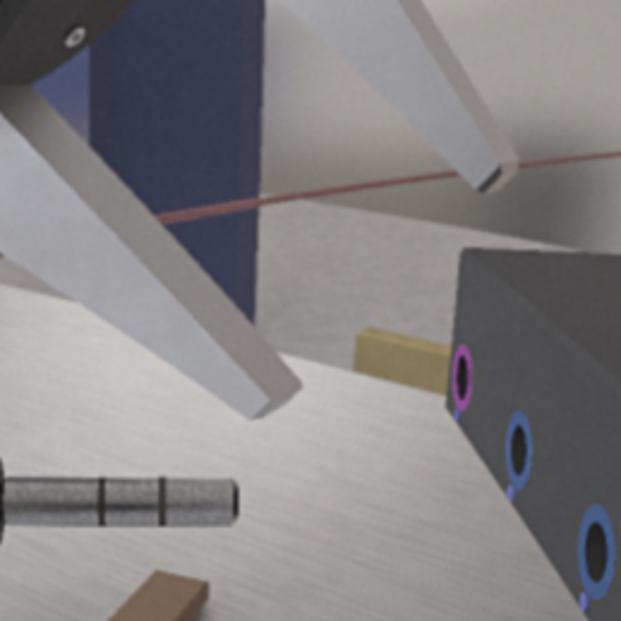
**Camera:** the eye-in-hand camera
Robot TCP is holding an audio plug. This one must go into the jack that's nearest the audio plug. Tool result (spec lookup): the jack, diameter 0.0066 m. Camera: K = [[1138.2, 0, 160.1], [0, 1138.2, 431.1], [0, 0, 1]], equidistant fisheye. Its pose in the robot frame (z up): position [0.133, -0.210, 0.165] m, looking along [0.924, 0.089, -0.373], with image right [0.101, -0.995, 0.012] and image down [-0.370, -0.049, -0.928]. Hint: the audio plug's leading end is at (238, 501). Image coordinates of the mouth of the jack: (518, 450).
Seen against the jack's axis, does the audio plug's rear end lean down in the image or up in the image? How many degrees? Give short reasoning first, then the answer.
Tip at (238, 501)
20 mm back along its center line: (78, 501)
If it were straight, that would be at (78, 501)
The difference has a component of 0.6 px down in the image
At about 7.98 px/mm, that's 0.6 / 7.98 = 0.1 mm
Its rear end leans asin(0.1 / 20) = 0° that way
Answer: 0 deg
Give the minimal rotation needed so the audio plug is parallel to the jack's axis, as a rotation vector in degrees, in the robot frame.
[1, 0, 1]
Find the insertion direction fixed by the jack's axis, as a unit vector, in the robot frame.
[0.12, -0.99, 0.00]
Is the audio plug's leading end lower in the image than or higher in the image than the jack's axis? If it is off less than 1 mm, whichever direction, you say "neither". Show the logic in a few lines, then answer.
Tip at (238, 501), jack at (518, 450)
Gap along the axis ≈ 35.8 mm
Pushed straight in, it lands at (511, 500)
Its miss has a component of 50.2 px down in the image
Scale that way ≈ 7.77 px/mm
Offset = 50.2 / 7.77 = 6.5 mm
Answer: lower
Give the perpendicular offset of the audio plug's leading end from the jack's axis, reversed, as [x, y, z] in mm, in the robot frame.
[-0.2, 0.0, 7.2]
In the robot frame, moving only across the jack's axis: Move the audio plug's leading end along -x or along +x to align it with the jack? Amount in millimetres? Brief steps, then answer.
Move down in the image ≈ -6.5 mm, along [-0.41, -0.05, -0.91]
Move farther from the camera ≈ -3.1 mm, along [0.91, 0.11, -0.41]
x: -6.5 × -0.41 + -3.1 × 0.91 = -0.2 mm
Answer: 0.2 mm -x
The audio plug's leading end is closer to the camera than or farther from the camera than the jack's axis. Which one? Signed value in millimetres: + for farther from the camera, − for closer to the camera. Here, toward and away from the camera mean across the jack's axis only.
+3.1
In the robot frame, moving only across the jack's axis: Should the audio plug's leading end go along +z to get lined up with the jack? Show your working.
Move down in the image ≈ -6.5 mm, along [-0.41, -0.05, -0.91]
Move farther from the camera ≈ -3.1 mm, along [0.91, 0.11, -0.41]
z: -6.5 × -0.91 + -3.1 × -0.41 = 7.2 mm
Answer: yes
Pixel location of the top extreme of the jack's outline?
(518, 424)
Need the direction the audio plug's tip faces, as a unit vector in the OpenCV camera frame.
[1.00, 0.00, 0.00]
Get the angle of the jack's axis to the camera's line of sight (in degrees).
71
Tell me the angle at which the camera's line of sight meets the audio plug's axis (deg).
86
